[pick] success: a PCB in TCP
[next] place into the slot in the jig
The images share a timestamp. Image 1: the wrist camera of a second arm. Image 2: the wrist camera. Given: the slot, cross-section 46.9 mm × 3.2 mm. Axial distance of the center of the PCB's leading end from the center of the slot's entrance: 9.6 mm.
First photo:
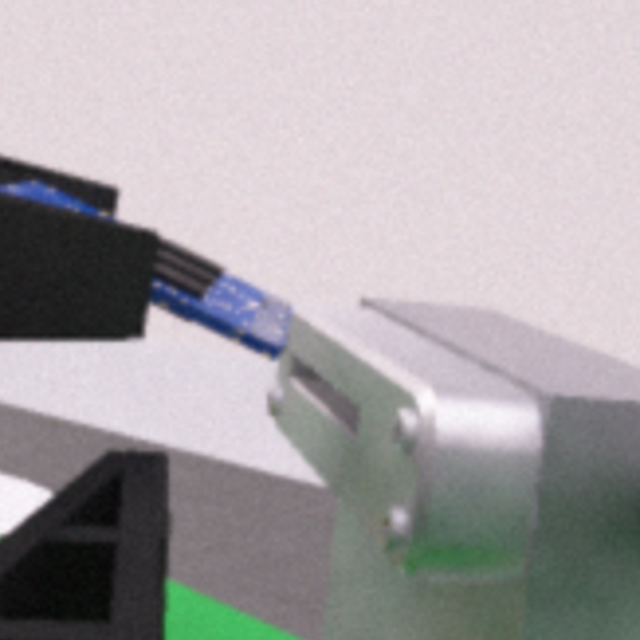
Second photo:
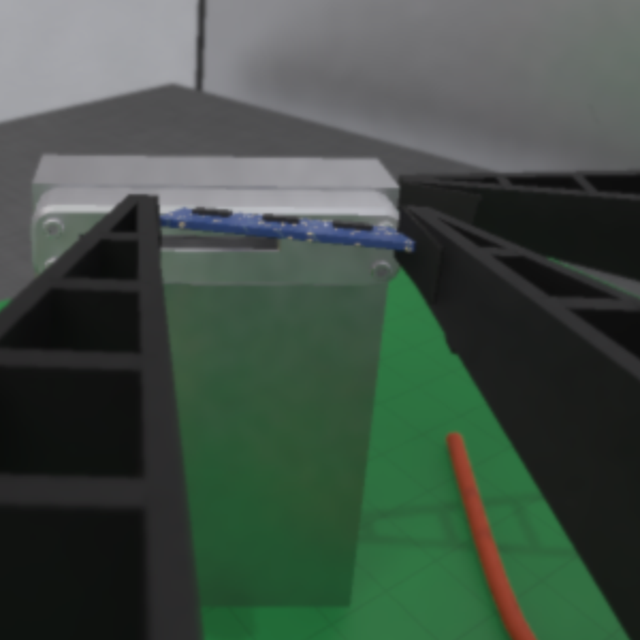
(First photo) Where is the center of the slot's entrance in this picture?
(320, 392)
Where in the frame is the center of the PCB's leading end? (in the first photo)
(286, 330)
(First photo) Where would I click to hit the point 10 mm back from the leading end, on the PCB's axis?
(209, 293)
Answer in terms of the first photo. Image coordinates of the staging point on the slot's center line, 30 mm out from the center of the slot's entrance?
(94, 374)
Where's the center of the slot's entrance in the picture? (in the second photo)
(179, 243)
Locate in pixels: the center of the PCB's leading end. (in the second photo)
(284, 220)
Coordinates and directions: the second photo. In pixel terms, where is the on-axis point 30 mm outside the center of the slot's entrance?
(184, 308)
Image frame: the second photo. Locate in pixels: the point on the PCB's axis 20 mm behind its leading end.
(283, 227)
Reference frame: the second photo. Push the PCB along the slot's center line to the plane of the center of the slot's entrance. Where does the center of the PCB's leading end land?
(278, 203)
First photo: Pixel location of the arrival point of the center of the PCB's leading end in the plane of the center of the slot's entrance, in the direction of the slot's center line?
(365, 337)
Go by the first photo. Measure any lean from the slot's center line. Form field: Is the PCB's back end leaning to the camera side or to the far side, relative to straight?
The back end leans 8° to the far side.
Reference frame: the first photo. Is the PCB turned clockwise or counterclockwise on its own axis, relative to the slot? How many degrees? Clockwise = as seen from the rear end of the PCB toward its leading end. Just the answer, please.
Clockwise, 2 degrees
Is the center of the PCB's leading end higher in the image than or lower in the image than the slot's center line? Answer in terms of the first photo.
Higher
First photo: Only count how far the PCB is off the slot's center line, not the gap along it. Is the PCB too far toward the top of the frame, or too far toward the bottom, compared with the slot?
Too far toward the top
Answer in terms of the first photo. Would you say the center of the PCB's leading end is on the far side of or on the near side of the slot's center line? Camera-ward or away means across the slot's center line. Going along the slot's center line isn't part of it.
Near side
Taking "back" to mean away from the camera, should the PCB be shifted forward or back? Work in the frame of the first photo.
back
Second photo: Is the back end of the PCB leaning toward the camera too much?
Yes
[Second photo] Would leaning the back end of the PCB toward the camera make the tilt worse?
Yes
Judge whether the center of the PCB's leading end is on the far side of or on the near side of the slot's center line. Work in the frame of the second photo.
Near side
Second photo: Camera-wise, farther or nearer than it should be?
Nearer
